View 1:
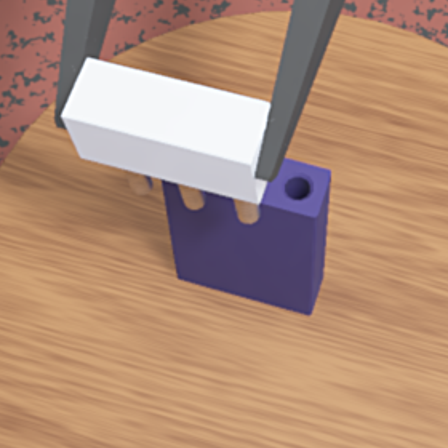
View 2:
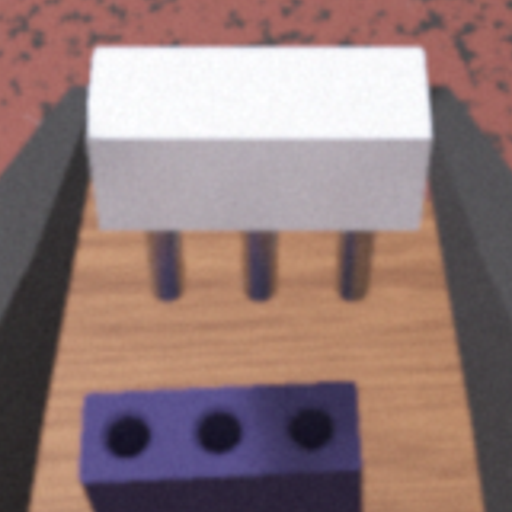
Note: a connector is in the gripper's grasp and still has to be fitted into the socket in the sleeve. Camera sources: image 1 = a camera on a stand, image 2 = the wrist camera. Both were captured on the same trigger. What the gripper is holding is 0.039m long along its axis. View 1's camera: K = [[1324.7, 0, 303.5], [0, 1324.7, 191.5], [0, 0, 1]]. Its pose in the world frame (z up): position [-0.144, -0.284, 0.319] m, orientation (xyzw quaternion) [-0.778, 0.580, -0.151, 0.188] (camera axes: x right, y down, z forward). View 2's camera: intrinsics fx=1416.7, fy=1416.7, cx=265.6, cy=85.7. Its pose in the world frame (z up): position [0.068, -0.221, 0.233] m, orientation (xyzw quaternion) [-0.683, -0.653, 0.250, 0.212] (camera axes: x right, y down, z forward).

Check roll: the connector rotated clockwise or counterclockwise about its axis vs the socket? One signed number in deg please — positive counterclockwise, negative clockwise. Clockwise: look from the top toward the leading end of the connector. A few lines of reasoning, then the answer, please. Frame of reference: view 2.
Across its leading end, its midline runs from (151, 287) to (368, 287)
Matched to the socket, that would run from (151, 289) to (368, 285)
So it's rolled about 1° clockwise
Final answer: -1

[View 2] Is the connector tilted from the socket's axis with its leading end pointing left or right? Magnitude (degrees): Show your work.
Leading end at (260, 287)
30 mm back along its center line: (259, 141)
If it were straight, that would be at (242, 154)
The difference has a component of 19.0 px right
At about 8.75 px/mm, that's 19.0 / 8.75 = 2.2 mm
Its top leans asin(2.2 / 30) = 4° that way, so its leading end points left
Final answer: left, 4 degrees

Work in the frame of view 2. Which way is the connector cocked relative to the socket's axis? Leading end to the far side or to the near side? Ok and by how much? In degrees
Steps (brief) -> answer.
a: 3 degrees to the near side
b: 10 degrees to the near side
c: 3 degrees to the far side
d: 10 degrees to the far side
If it were straight, the connector would be seen about 30° from end-on
It's seen about 33° from end-on
Its top leans 33 - 30 = 3° to the far side, so its leading end points to the near side
Final answer: a

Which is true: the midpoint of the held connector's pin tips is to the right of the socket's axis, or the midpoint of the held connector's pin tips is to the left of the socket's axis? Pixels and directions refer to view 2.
right

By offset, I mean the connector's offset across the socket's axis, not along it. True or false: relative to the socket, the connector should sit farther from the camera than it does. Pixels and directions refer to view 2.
False

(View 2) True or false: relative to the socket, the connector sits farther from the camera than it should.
True
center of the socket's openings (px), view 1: (245, 172)
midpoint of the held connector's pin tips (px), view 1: (195, 199)
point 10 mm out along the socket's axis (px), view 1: (244, 150)
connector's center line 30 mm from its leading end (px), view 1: (173, 131)
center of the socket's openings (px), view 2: (219, 430)
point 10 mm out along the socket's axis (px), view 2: (212, 396)
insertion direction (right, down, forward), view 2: [0.06, 0.62, 0.79]
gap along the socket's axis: 10.8 mm
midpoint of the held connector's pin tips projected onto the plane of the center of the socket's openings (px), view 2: (265, 327)
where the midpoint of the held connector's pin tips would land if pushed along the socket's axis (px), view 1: (197, 222)
